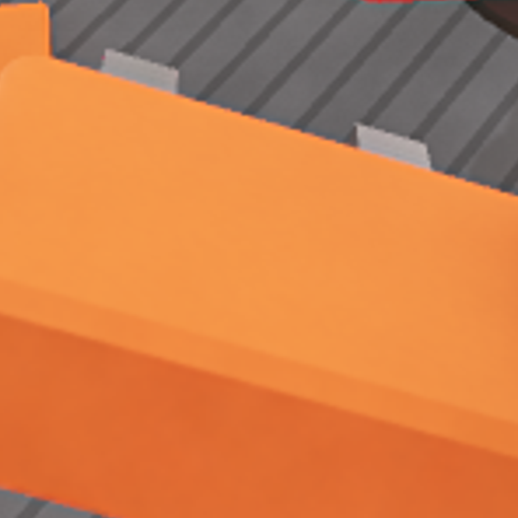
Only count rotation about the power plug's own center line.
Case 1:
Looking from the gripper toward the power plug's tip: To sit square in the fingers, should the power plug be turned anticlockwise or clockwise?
Anticlockwise
